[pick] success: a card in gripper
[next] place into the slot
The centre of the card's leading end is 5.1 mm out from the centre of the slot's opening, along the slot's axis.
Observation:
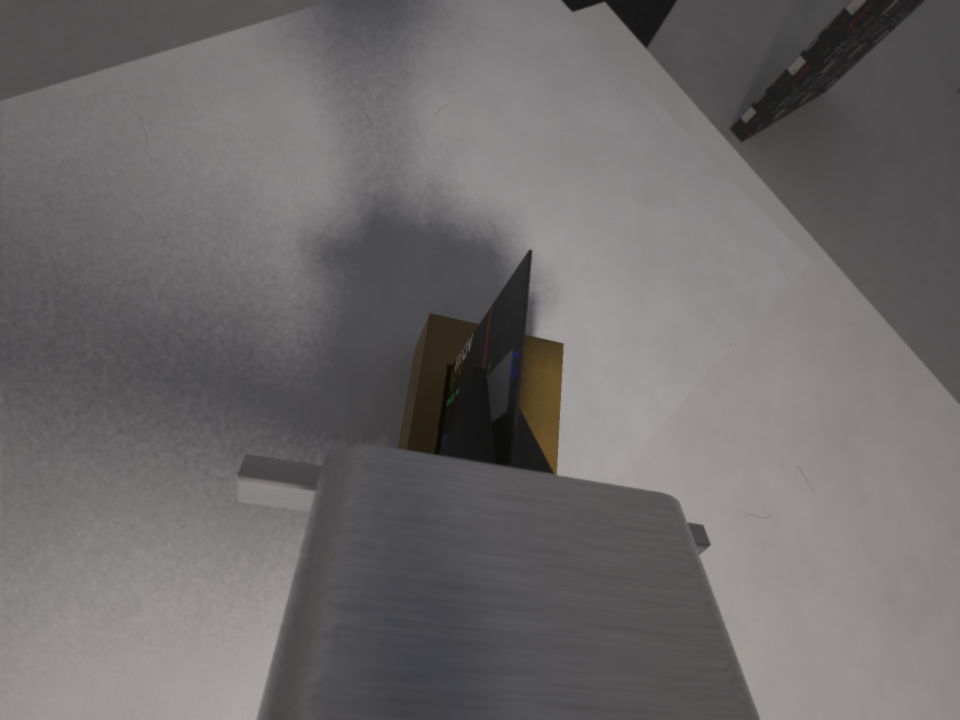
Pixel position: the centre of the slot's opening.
[442, 431]

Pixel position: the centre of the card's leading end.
[444, 429]

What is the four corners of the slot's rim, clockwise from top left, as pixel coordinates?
[447, 363], [455, 365], [435, 505], [427, 504]

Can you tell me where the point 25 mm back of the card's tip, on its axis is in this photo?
[459, 413]

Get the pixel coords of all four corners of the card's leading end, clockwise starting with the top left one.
[452, 367], [454, 367], [435, 498], [433, 497]

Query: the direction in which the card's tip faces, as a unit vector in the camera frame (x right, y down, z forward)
[-0.27, 0.34, 0.90]

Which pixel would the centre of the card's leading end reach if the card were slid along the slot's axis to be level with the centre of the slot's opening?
[441, 432]

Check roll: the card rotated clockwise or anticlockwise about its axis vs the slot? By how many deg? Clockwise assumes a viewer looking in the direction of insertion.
0 deg

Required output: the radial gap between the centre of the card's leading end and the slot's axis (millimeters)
0.4 mm
